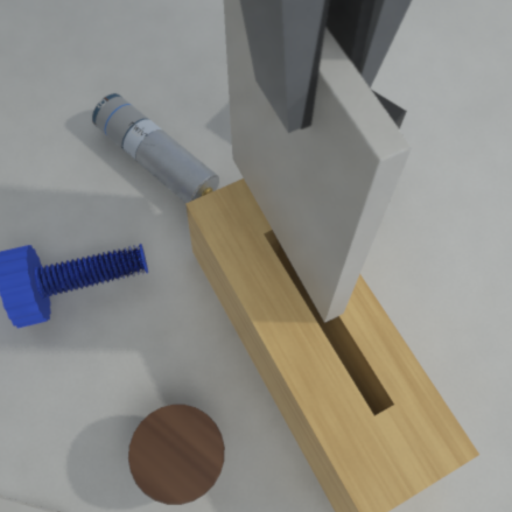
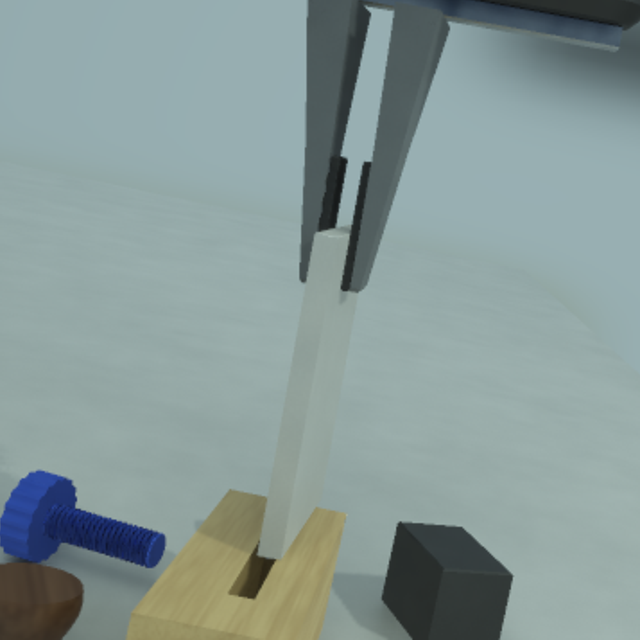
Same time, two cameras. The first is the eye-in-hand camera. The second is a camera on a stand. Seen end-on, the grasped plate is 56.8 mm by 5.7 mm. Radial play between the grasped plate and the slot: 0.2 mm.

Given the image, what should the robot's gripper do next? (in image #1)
Turn the grasped plate 2.3° counterclockwise, as seen from its back end. Shift the grasped plate 16.3 mm right and 20.7 mm towards the camera. Then guide it straight in.
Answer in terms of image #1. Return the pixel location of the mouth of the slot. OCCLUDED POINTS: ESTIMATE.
[325, 314]
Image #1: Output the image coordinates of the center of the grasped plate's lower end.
[284, 231]
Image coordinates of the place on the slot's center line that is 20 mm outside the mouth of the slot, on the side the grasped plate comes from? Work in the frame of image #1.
[336, 285]
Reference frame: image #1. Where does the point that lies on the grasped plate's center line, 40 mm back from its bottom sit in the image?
[292, 152]
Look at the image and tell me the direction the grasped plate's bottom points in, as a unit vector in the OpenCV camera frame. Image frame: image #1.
[0.00, 0.42, 0.91]
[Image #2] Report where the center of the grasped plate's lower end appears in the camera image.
[292, 525]
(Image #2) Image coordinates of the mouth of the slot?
[264, 555]
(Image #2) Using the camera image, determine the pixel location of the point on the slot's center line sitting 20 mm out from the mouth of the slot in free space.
[281, 474]
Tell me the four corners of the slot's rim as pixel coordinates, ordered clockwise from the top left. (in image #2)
[272, 519], [295, 524], [254, 599], [227, 594]
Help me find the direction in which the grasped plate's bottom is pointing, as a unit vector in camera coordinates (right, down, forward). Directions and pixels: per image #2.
[-0.18, 0.98, 0.02]
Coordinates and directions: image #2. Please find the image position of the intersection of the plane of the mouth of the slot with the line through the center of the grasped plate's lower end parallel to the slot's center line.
[291, 526]
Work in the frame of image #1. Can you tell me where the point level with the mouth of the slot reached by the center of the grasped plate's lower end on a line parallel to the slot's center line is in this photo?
[284, 232]
